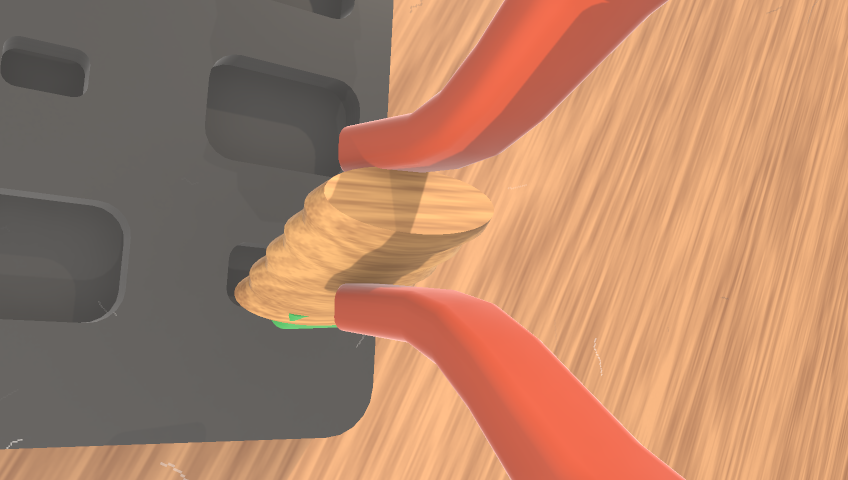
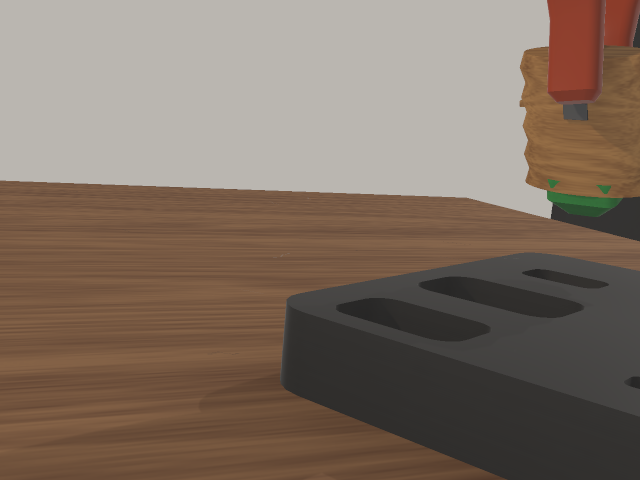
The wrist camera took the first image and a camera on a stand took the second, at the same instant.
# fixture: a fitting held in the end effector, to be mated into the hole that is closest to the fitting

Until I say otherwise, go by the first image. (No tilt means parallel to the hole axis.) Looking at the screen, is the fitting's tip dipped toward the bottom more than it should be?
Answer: Yes

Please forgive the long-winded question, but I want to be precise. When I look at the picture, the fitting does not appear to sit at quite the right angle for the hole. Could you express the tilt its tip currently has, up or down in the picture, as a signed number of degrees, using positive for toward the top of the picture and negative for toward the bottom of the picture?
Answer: -22°

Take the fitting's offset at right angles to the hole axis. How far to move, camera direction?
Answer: 1.2 mm away from the camera.

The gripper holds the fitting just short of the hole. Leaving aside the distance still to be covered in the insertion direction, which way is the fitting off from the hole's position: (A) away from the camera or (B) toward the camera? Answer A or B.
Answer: B

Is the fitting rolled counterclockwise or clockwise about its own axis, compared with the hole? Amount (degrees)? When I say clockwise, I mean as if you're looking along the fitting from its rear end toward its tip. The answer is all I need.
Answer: counterclockwise, 5 degrees

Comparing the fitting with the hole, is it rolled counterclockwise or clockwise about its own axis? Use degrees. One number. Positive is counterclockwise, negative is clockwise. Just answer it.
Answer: 5

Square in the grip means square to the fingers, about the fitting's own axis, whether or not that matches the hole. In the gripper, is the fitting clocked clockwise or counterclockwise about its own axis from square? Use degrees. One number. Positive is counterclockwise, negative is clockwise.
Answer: 0

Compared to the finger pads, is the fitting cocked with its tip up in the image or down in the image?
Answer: down

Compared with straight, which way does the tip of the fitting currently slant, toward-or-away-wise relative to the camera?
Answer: Toward the camera

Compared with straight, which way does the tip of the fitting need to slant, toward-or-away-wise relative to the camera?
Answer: Away from the camera
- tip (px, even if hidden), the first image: (304, 309)
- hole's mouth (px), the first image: (275, 277)
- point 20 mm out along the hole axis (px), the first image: (315, 271)
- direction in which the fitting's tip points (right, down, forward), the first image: [-0.51, 0.45, 0.73]
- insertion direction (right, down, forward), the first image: [-0.53, 0.09, 0.84]
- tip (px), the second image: (585, 211)
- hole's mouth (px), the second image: (564, 278)
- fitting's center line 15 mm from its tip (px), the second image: (585, 155)
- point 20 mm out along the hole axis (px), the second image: (576, 199)
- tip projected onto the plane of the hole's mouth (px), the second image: (576, 275)
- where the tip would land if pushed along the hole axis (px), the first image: (272, 310)
